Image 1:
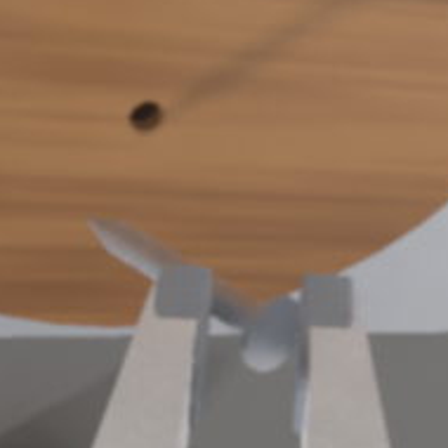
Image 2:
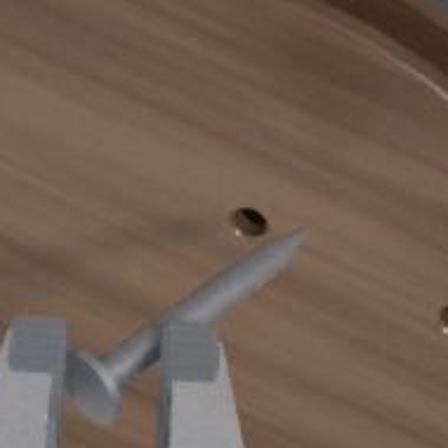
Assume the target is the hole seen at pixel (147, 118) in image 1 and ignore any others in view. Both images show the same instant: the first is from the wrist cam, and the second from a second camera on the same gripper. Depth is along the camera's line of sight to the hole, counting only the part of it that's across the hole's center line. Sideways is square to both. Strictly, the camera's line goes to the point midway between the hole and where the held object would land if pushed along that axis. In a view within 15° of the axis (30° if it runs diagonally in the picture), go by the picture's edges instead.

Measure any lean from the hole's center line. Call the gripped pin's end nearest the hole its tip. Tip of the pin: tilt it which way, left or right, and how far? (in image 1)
25° to the right

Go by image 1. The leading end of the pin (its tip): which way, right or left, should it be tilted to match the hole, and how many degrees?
Right, 25°

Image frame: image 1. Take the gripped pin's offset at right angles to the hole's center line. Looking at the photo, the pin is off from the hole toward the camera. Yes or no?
No

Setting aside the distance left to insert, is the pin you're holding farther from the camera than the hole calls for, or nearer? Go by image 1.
Farther

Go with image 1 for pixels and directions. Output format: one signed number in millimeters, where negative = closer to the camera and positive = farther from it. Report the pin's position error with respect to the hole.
5

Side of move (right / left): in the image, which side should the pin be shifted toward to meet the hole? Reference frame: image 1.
Right
